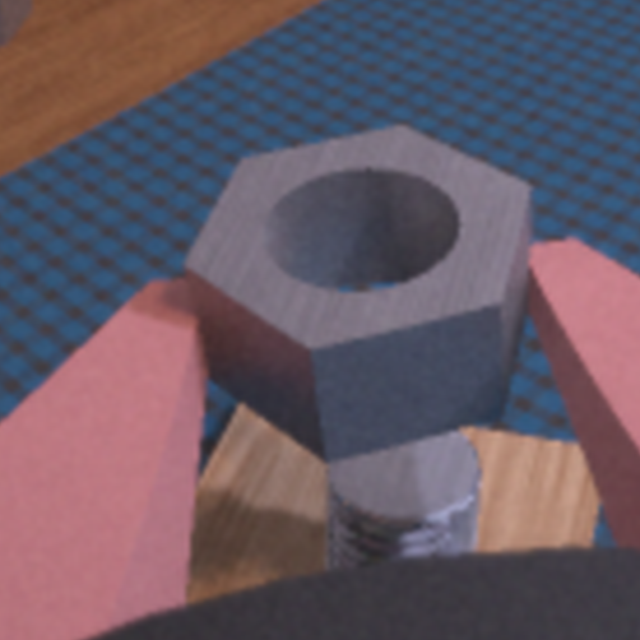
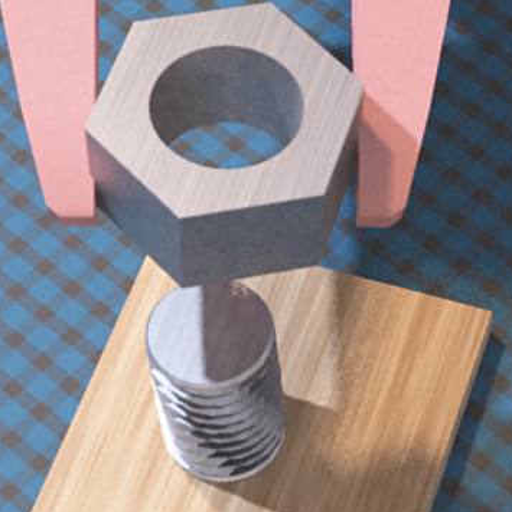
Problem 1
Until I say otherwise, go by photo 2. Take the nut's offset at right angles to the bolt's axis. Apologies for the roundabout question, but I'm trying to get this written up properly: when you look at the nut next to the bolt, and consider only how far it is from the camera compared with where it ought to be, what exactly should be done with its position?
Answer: Move it closer to the camera
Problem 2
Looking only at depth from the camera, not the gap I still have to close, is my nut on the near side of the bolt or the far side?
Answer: It's on the far side.
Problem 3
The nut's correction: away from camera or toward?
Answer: Toward the camera.
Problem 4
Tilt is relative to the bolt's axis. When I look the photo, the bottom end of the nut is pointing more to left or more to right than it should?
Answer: left
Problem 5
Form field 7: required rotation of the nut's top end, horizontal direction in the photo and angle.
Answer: Left, 4°
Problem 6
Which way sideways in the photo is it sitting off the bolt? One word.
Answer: right
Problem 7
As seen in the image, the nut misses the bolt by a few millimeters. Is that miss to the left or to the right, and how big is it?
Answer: To the right, 6.7 mm
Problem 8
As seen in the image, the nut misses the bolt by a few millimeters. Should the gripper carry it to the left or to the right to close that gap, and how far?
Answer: To the left, 6.7 mm
